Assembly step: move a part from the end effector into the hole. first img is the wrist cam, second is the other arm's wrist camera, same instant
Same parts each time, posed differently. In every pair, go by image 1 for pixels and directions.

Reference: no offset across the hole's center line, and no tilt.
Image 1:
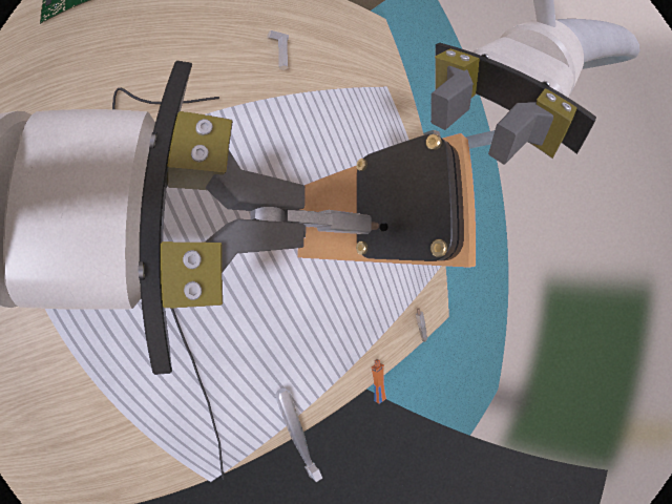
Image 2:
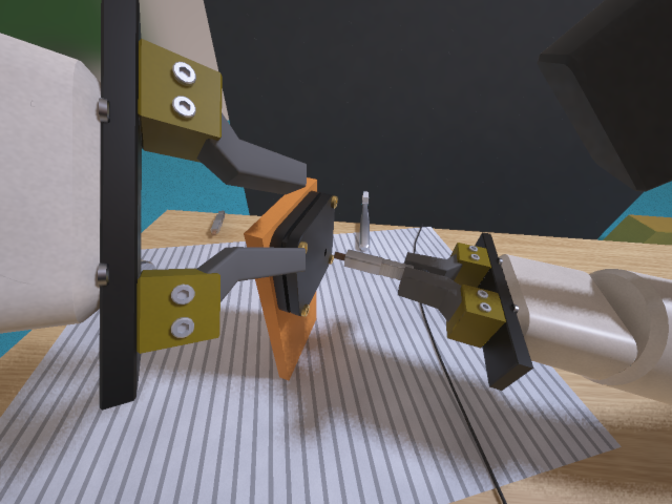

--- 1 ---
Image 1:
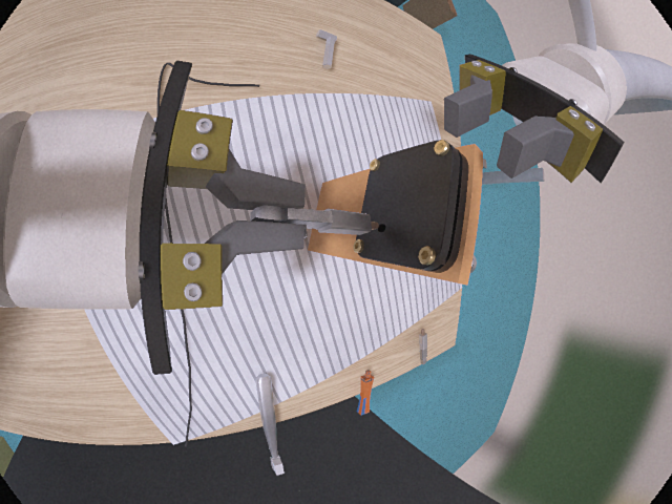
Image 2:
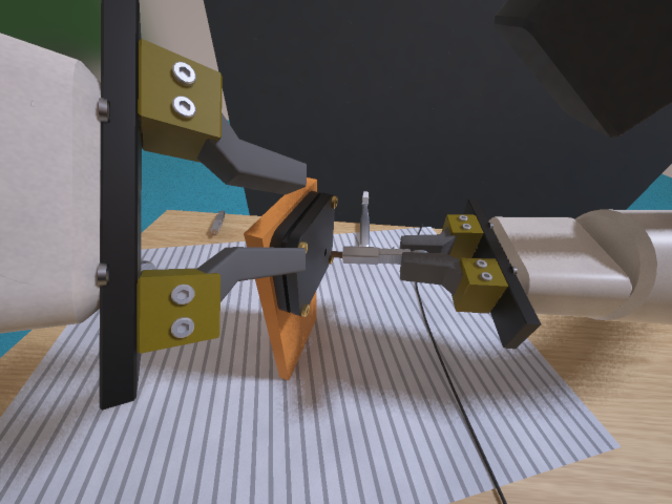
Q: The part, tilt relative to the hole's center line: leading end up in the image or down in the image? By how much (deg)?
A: 8° up
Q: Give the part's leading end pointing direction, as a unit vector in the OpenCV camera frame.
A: [0.79, 0.00, 0.62]

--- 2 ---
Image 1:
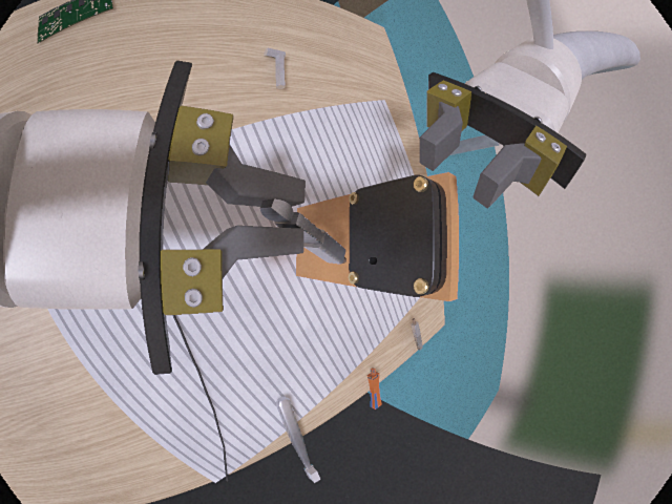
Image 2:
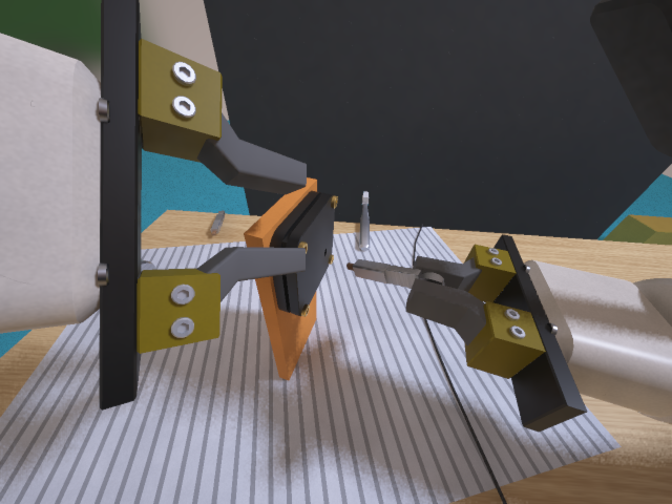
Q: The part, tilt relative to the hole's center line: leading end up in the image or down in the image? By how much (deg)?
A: 18° down
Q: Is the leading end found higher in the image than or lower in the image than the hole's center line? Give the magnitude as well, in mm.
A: 1 mm higher
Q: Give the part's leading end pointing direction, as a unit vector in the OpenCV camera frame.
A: [0.43, 0.34, 0.84]

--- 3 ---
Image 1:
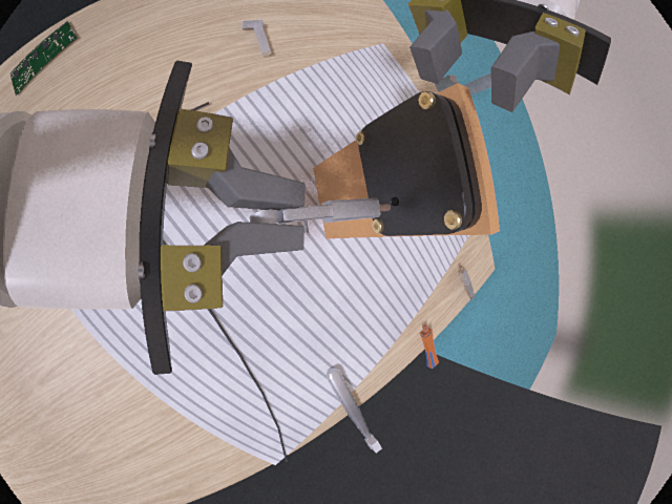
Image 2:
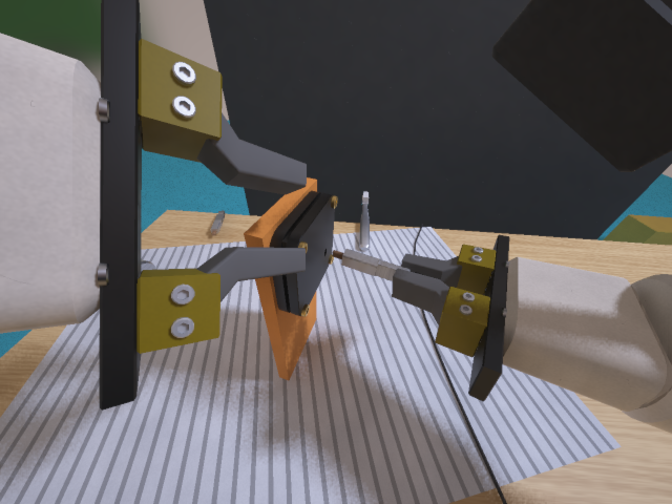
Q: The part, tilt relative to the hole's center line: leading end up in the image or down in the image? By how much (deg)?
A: 4° down
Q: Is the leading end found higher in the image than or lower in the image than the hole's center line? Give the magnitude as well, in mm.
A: 2 mm lower
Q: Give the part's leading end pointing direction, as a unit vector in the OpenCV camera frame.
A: [0.89, -0.15, 0.43]

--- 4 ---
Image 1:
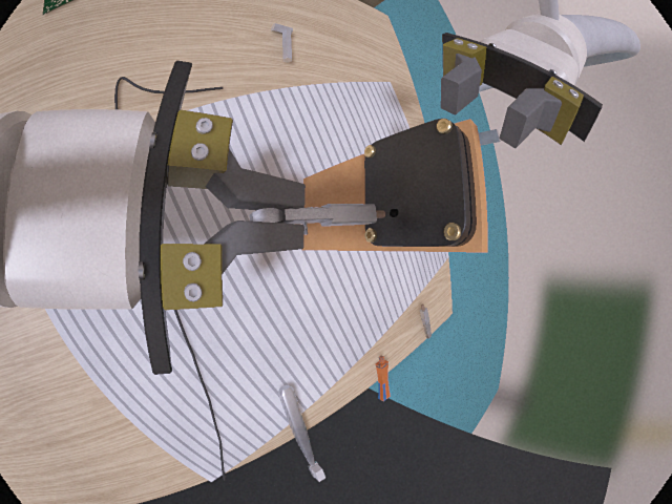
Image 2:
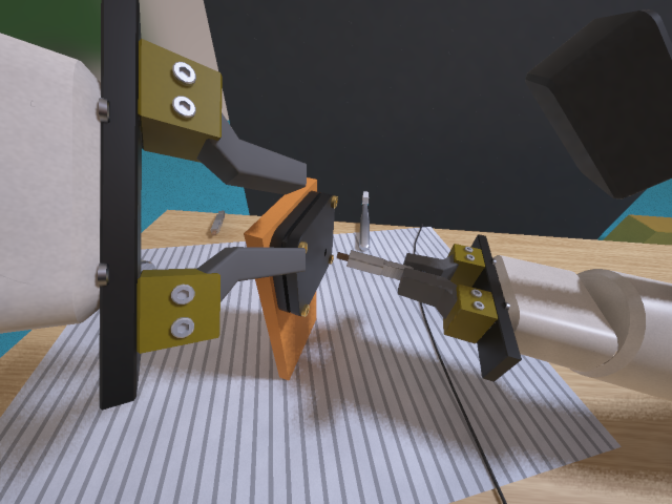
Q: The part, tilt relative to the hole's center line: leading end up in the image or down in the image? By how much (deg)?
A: 7° up
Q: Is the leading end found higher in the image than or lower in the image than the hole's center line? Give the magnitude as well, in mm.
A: 2 mm lower
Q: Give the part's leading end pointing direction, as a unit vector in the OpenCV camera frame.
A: [0.85, -0.09, 0.52]
